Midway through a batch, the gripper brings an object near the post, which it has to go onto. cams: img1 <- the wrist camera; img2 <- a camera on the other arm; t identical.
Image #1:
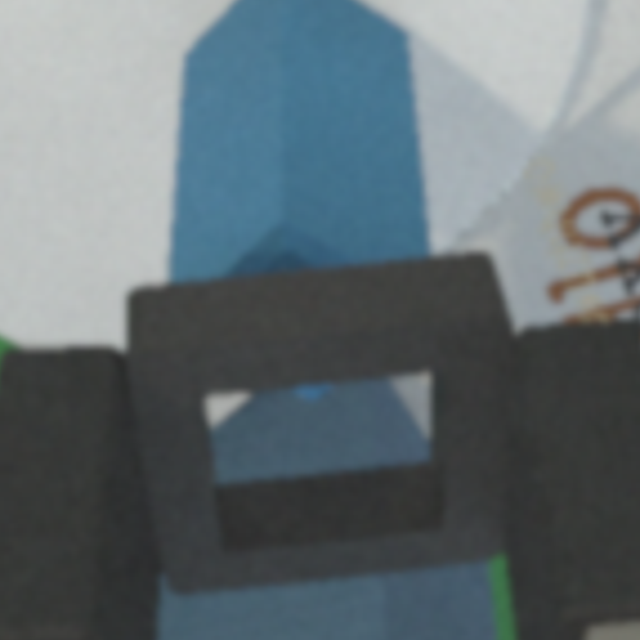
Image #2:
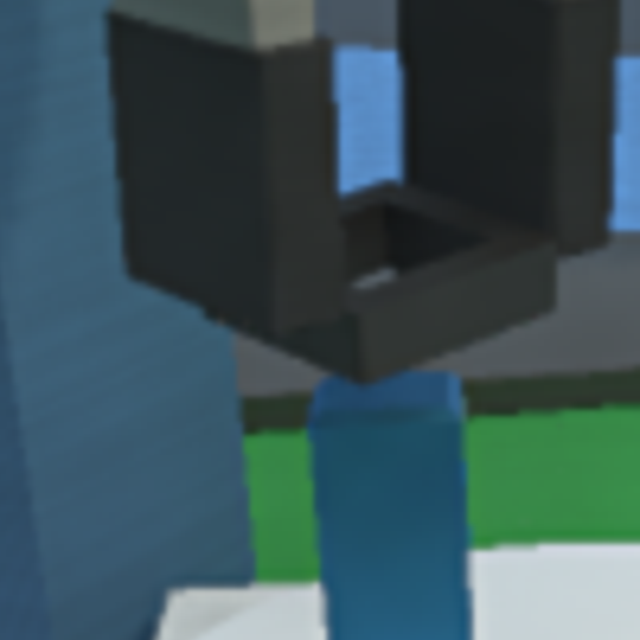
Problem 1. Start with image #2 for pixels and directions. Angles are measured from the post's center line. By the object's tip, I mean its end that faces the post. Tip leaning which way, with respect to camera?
Away from the camera.
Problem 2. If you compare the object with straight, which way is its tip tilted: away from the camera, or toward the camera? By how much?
Away from the camera, 8.1 degrees
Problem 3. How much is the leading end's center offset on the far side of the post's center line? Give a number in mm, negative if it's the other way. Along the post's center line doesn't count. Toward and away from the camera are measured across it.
-2.1
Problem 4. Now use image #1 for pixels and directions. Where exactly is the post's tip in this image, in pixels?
(299, 329)
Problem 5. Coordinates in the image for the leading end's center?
(318, 398)
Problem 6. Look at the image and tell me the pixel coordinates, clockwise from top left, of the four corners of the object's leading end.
(123, 283), (494, 245), (486, 492), (165, 526)
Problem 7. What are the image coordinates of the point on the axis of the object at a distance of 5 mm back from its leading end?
(325, 445)
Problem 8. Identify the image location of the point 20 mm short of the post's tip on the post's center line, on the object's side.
(302, 536)
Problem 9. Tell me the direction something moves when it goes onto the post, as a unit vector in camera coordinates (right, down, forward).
[-0.01, -0.61, 0.79]
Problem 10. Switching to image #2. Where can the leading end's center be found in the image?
(378, 313)
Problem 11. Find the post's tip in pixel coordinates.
(385, 390)
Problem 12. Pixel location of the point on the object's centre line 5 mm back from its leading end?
(375, 265)
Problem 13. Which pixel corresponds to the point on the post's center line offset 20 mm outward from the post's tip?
(372, 190)
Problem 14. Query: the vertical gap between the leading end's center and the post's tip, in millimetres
8.4
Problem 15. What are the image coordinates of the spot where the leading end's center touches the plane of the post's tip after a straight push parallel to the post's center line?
(384, 395)
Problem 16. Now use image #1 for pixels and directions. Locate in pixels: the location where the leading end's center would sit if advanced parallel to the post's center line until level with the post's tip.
(316, 316)
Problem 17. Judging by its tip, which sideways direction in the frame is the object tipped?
Left
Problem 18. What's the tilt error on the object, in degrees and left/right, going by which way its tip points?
4.8° left
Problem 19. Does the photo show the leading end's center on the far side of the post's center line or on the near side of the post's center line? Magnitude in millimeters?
1.5 mm to the near side
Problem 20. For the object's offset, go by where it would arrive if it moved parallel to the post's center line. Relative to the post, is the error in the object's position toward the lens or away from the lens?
Toward the lens
